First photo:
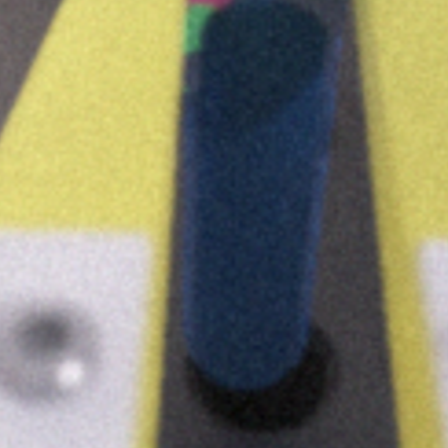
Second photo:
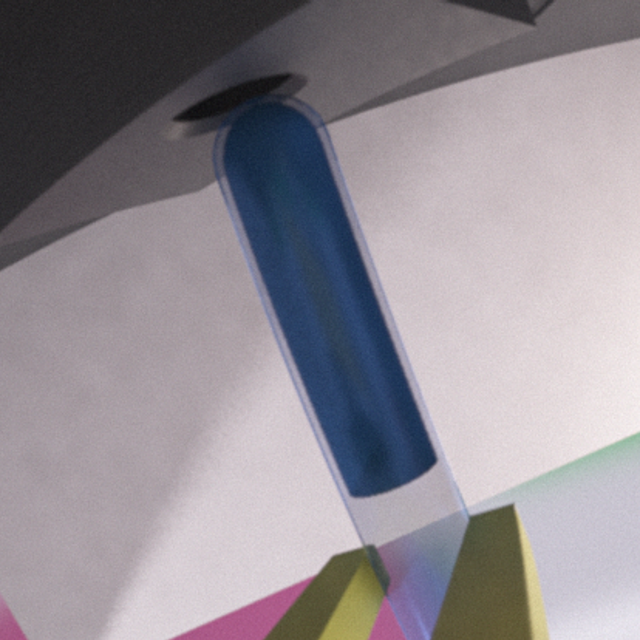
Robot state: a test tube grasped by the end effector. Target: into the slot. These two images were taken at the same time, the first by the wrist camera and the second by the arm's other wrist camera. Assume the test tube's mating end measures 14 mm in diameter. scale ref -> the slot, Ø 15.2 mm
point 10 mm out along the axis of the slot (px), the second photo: x=261, y=183
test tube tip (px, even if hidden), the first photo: x=243, y=359
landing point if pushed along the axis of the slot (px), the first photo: x=243, y=360
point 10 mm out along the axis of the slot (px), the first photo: x=266, y=311
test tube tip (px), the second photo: x=254, y=100
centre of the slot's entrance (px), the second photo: x=235, y=106
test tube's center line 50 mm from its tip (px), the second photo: x=398, y=487
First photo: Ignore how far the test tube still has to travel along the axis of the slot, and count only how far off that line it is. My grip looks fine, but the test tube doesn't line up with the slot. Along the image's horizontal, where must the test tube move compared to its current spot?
To the right of it.
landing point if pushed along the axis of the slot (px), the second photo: x=254, y=99
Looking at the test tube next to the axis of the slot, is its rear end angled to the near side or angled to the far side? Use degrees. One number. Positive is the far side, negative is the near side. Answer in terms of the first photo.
0
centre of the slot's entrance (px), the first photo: x=262, y=366
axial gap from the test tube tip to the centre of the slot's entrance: 0.2 mm
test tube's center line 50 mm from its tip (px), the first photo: x=265, y=21
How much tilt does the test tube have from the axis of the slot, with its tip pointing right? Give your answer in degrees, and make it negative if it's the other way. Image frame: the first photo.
0
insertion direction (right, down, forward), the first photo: [-0.04, 0.80, 0.59]
